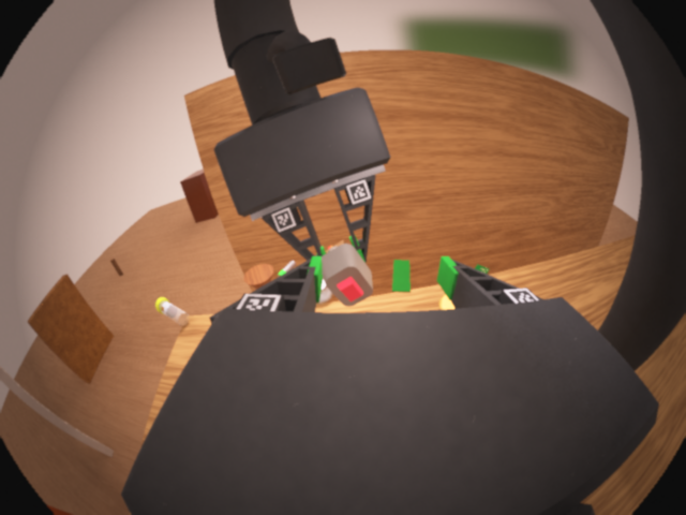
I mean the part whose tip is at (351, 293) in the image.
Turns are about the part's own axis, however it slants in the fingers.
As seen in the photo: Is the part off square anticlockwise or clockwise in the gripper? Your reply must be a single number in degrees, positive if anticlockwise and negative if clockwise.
13.9

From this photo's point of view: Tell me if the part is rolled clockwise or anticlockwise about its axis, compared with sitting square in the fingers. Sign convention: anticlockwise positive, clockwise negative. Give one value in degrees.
13.9

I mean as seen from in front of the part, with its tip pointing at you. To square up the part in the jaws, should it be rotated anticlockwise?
No

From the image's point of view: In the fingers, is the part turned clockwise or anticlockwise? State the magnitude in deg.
Anticlockwise, 13.9°
